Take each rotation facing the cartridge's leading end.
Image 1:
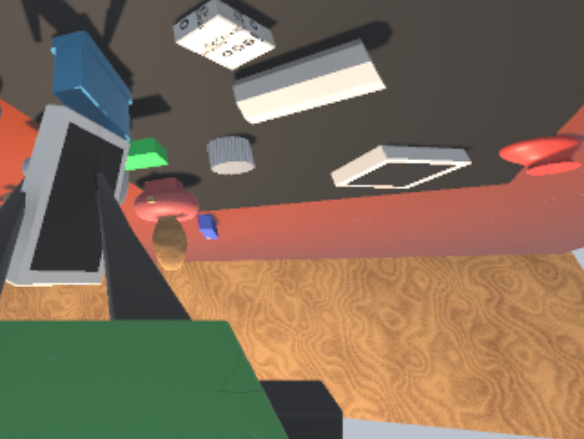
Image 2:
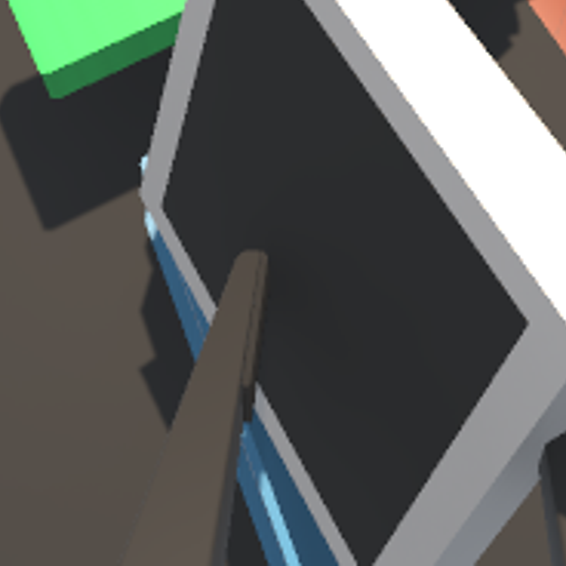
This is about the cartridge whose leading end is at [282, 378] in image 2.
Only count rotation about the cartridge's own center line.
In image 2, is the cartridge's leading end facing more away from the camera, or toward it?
Away

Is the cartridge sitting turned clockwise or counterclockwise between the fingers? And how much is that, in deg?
Clockwise, 34°
